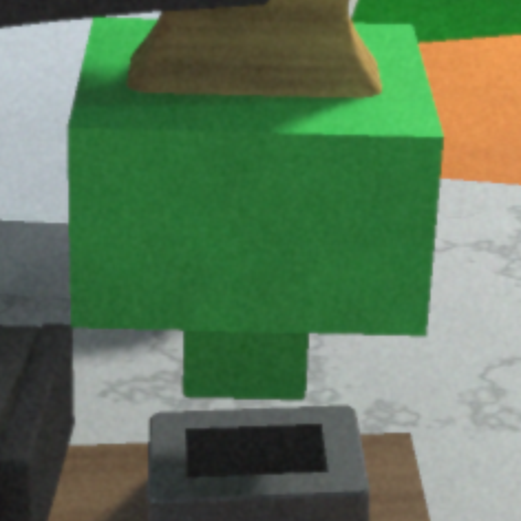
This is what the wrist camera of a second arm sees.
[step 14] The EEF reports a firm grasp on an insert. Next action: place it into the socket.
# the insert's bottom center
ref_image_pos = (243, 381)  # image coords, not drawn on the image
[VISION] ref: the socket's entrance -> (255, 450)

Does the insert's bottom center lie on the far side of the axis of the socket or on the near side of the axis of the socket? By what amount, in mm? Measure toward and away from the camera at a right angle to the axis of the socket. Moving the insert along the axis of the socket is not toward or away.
far side, 5.3 mm
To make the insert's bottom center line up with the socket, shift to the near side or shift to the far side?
near side
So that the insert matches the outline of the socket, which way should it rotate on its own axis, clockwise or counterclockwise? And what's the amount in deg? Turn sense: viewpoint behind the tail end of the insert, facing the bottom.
counterclockwise, 2 degrees
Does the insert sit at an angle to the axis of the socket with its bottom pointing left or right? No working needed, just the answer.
left
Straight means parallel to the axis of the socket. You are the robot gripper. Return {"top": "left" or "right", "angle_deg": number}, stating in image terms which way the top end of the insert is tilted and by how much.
{"top": "right", "angle_deg": 3}
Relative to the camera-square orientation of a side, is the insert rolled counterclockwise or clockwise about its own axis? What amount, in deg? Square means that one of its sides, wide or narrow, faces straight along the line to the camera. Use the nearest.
counterclockwise, 1 degree
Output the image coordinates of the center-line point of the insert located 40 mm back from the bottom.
(254, 58)
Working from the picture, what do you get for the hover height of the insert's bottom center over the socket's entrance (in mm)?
6.1 mm
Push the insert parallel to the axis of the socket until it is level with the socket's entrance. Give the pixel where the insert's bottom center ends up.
(245, 425)
